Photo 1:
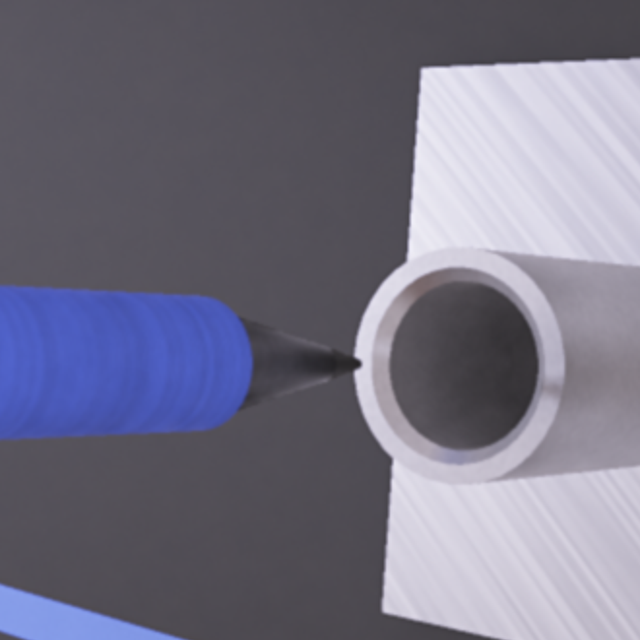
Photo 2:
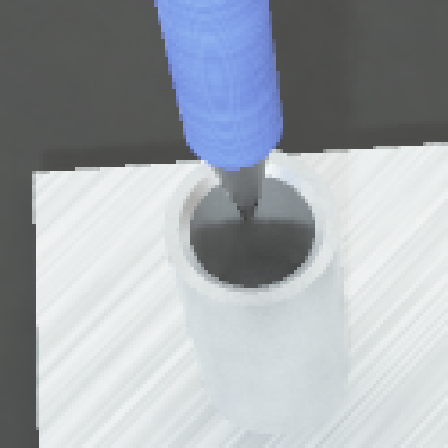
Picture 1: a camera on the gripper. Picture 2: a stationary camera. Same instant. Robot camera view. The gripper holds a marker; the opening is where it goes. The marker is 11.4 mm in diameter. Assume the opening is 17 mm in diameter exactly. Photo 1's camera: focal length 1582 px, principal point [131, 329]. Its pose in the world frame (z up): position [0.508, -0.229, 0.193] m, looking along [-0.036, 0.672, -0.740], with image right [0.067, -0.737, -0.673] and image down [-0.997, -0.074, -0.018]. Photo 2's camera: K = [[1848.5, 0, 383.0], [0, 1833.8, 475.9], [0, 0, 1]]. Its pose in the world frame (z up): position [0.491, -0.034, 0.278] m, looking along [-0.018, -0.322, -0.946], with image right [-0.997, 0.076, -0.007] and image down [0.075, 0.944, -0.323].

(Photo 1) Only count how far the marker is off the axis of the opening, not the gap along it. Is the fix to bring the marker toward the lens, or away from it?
Toward the lens, 4 mm.
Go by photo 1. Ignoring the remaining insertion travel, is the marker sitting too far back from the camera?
Yes.
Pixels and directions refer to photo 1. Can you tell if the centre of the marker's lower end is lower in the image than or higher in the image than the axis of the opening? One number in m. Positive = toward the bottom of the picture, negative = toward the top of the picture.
0.000
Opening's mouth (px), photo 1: [454, 365]
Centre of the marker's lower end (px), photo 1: [357, 363]
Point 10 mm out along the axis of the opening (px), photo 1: [399, 365]
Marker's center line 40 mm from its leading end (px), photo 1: [64, 362]
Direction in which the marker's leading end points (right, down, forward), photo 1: [0.67, 0.02, 0.74]
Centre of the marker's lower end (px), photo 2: [249, 218]
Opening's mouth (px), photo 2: [251, 226]
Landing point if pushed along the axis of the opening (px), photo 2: [255, 254]
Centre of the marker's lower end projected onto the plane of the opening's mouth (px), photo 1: [417, 364]
